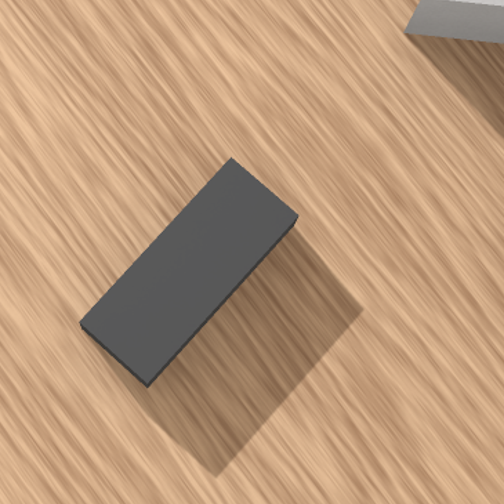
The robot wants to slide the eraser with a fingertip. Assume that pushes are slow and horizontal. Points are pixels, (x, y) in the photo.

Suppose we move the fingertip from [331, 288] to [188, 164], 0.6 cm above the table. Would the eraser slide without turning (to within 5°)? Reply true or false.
false
